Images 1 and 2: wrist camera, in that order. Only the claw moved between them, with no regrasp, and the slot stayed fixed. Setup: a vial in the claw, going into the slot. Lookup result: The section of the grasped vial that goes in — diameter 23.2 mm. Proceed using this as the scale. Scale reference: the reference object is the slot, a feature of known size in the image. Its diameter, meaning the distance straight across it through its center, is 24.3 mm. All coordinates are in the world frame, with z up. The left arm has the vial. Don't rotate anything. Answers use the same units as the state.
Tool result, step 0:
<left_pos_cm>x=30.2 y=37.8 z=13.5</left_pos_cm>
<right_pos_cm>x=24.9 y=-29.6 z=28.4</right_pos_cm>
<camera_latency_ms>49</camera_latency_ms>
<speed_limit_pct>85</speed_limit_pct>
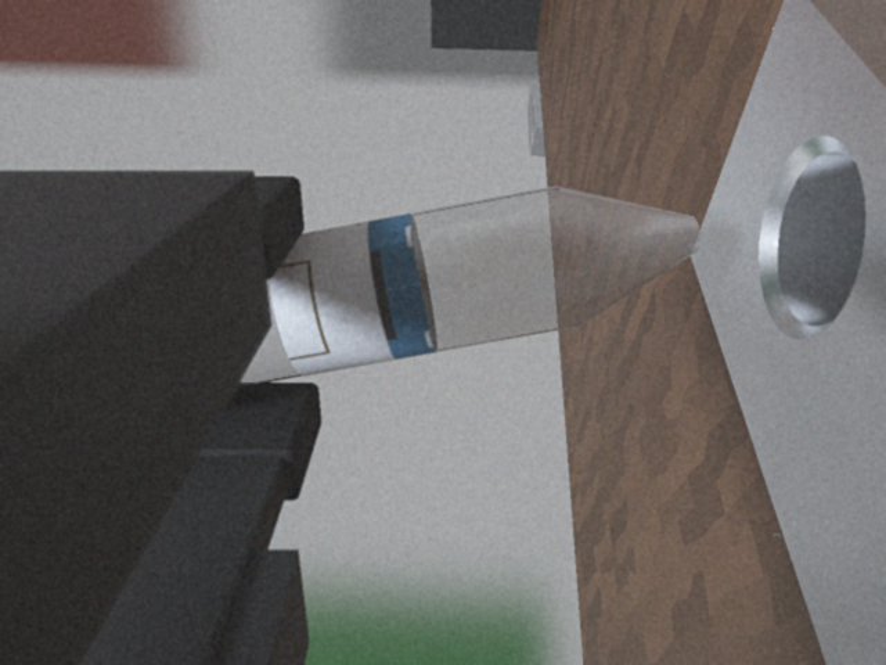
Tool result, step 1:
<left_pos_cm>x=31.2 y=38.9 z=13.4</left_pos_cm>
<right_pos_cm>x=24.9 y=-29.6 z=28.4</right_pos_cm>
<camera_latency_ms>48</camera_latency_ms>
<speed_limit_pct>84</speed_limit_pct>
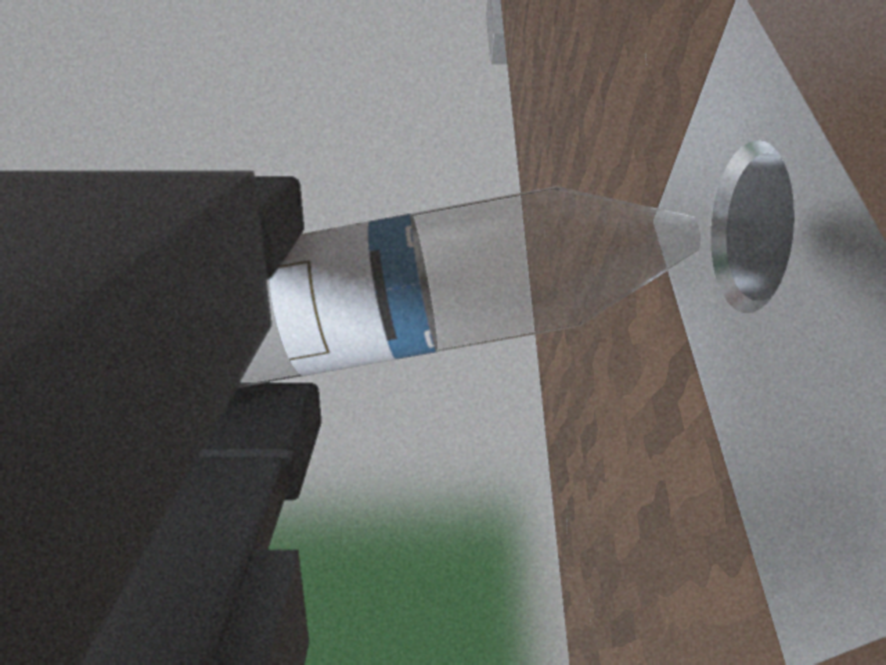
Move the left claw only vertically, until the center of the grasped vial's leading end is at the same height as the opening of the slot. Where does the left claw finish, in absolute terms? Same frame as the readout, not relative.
x=31.2 y=38.9 z=12.4
